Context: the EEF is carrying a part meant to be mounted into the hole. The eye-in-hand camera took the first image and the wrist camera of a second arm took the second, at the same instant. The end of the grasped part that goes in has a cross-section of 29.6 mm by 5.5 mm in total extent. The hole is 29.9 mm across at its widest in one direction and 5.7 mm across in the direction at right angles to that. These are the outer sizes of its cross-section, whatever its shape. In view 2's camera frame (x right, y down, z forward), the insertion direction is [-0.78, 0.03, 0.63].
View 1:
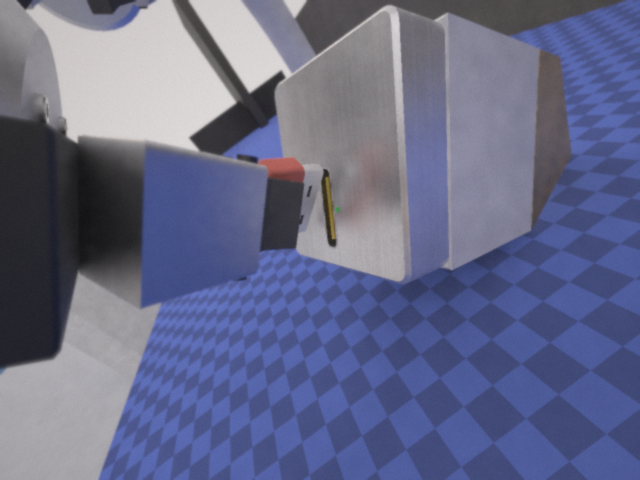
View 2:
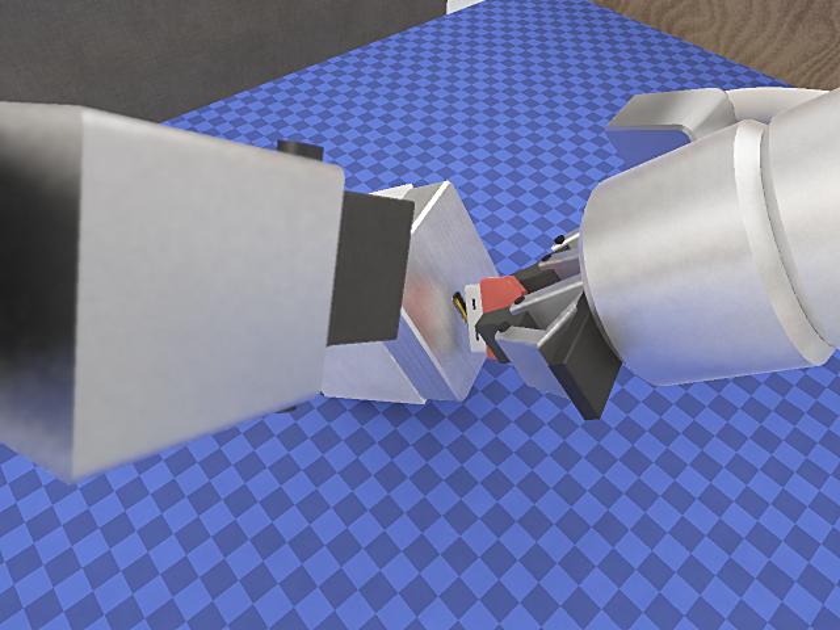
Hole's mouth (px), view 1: [328, 209]
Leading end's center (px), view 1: [310, 200]
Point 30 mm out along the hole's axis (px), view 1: [255, 223]
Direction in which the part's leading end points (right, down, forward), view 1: [0.81, -0.22, 0.55]
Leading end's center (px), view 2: [470, 318]
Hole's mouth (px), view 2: [469, 319]
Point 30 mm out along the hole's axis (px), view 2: [529, 317]
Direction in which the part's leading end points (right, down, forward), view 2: [-0.78, 0.03, 0.63]
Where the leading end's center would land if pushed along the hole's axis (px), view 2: [461, 319]
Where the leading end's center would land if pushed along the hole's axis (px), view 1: [320, 198]
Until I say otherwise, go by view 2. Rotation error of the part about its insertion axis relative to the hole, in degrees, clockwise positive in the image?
+36
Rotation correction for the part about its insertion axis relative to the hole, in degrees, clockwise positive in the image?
-36
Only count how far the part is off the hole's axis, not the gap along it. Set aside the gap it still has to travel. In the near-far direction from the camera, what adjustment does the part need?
Move it farther from the camera.
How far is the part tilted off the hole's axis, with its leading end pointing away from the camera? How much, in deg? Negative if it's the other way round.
0
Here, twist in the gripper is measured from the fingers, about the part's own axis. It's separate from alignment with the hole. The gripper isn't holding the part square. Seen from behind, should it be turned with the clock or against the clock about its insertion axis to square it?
It should be turned against the clock.
